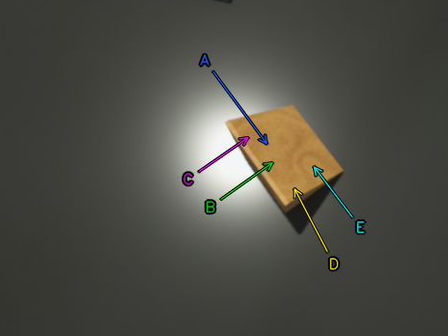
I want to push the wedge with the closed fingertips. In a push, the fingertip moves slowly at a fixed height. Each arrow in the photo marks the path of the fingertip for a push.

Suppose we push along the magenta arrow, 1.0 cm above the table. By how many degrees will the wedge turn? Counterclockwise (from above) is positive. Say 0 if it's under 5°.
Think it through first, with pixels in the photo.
The push goes from (198, 171) to (247, 137).
In the photo, it goes mostly right.
The center of mass is at (280, 158).
The push's line passes above the center of mass.
Pushing right, above the center of mass, turns it clockwise.
Answer: -46
